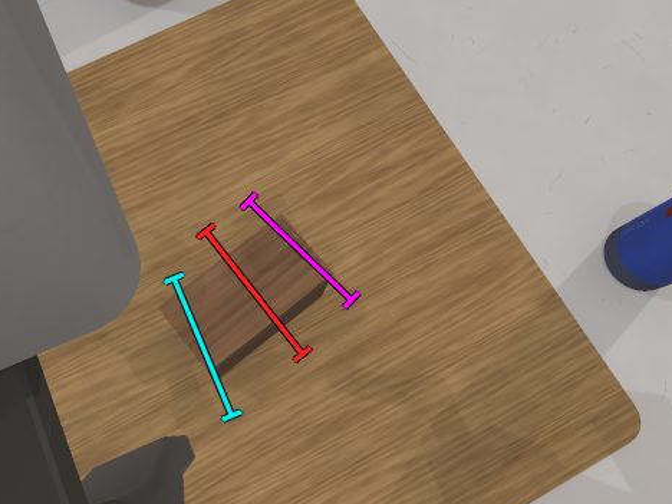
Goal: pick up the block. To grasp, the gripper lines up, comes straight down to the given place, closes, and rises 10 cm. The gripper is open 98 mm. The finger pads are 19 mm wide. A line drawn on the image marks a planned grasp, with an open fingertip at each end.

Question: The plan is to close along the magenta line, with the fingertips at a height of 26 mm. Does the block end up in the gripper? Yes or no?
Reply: Yes
